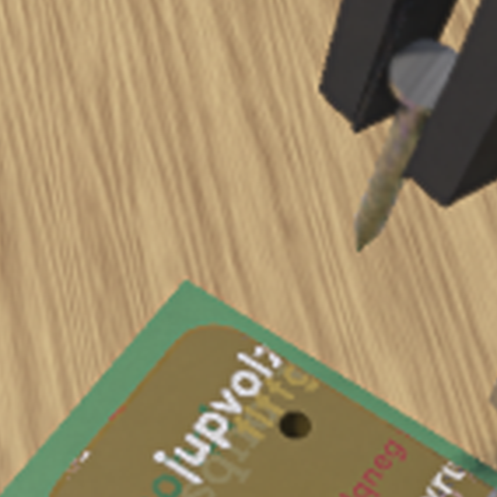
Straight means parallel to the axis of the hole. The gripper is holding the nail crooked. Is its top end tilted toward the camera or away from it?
toward

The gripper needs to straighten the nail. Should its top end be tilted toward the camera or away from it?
away

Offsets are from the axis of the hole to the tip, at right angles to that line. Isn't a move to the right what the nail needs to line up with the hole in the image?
No

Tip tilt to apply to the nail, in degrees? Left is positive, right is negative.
-4°

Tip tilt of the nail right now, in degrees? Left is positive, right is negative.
+4°

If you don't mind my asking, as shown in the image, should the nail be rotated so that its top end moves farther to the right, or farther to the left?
Its top end should move 4° farther to the left.
